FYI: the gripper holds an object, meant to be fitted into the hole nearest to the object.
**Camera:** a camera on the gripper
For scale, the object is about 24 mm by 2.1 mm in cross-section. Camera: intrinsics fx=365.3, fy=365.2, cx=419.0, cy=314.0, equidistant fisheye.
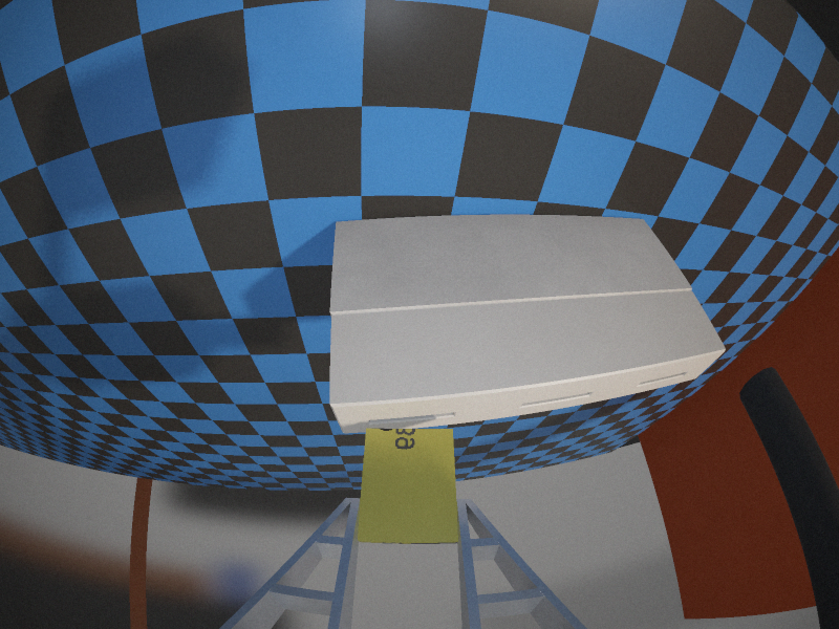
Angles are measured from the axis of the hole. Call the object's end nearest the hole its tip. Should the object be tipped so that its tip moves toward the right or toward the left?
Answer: Its tip should move toward the left.
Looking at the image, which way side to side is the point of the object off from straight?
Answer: Right
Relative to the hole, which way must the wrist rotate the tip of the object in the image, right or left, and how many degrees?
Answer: Left, 6 degrees
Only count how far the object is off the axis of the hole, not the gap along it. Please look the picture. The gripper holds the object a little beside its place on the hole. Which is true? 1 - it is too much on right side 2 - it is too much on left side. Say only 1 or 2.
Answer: 2
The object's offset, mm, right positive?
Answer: -1.1 mm
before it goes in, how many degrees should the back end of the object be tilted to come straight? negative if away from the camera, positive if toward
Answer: -8°
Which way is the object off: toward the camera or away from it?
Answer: Toward the camera, 1.4 mm.
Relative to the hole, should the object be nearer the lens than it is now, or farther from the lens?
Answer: Farther
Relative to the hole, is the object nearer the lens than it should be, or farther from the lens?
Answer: Nearer
